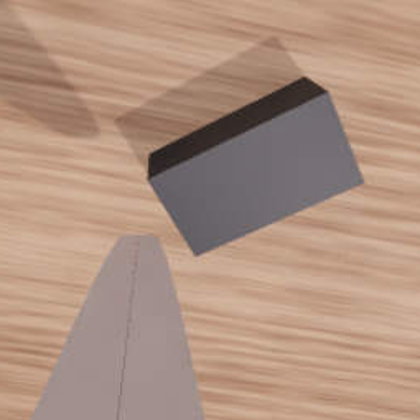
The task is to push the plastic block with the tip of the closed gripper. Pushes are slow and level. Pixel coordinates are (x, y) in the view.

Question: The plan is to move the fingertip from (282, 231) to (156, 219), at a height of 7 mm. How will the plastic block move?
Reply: It slides, and turns clockwise by about 15° (seen from above).
